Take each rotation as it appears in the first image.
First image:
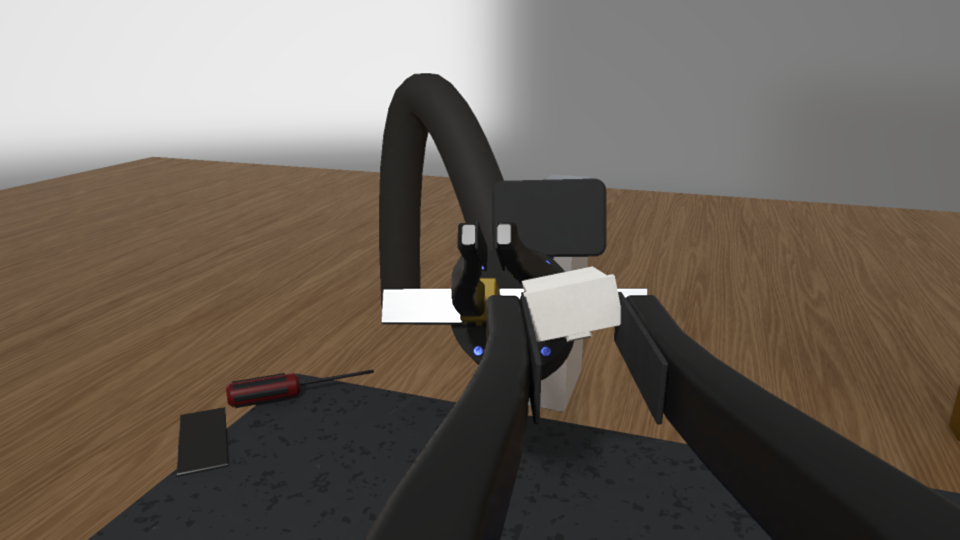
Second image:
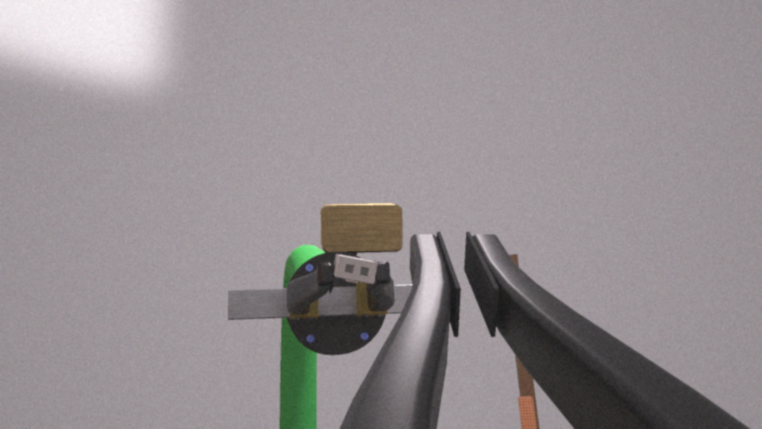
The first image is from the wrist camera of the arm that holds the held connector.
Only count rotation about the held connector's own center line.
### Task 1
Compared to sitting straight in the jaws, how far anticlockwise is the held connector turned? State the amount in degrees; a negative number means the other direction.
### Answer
12
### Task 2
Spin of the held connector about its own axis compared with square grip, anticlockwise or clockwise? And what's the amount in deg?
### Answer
12 deg anticlockwise
